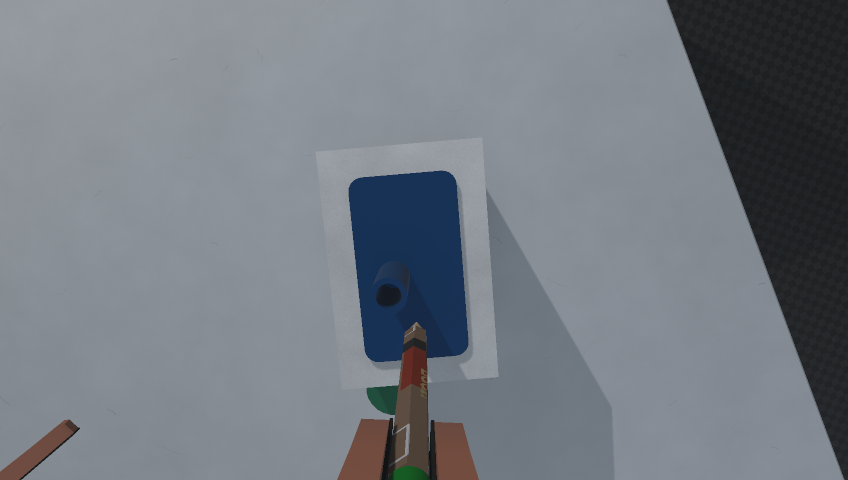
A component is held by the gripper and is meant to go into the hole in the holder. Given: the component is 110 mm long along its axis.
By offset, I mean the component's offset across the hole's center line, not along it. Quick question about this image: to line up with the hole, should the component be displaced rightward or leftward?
It should be displaced leftward.
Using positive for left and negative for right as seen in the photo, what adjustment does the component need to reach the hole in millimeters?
+12.9 mm
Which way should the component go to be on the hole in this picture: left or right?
left
